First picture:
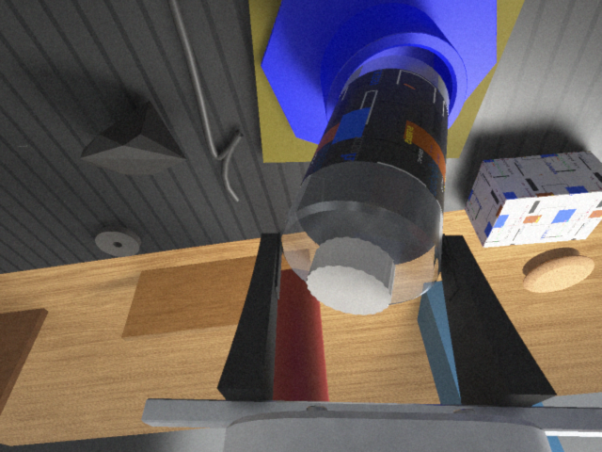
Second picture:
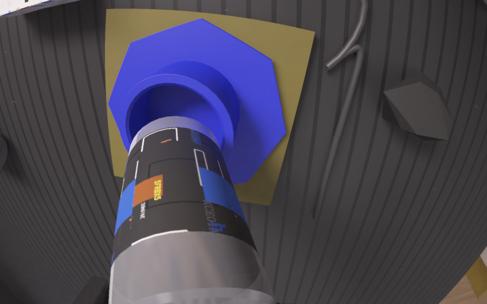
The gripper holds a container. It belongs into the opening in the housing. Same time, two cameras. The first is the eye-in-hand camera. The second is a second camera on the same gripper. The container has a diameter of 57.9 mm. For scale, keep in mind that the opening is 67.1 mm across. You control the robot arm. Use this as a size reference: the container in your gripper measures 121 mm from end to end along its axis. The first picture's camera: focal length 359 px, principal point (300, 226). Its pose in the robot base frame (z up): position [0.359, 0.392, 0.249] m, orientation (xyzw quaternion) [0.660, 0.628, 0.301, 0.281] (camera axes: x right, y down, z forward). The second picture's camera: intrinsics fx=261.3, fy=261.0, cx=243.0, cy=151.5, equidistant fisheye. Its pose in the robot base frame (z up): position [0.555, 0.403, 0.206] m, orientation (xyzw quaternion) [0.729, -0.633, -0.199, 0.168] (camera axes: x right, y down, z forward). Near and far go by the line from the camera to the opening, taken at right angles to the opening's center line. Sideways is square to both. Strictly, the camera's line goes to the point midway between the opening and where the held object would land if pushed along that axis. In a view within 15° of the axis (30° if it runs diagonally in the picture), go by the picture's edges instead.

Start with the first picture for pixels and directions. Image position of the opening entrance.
(395, 105)

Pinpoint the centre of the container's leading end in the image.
(392, 107)

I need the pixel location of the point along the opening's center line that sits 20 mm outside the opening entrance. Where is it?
(403, 124)

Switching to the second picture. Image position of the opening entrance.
(172, 134)

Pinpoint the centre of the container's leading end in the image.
(174, 157)

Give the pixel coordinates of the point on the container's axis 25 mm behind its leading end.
(176, 181)

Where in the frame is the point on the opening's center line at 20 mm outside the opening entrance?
(162, 149)

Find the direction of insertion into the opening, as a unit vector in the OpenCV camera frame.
[0.08, -0.50, 0.86]

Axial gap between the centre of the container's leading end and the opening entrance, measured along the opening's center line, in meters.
0.015 m

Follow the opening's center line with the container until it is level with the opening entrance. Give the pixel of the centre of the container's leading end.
(181, 146)

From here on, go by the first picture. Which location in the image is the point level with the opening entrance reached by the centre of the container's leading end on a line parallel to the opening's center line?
(386, 94)

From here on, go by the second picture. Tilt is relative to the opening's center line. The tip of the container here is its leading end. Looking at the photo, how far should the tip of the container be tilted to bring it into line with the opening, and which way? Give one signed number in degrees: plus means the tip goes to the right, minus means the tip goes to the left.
17°

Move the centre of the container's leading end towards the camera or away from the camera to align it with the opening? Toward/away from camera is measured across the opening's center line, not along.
towards
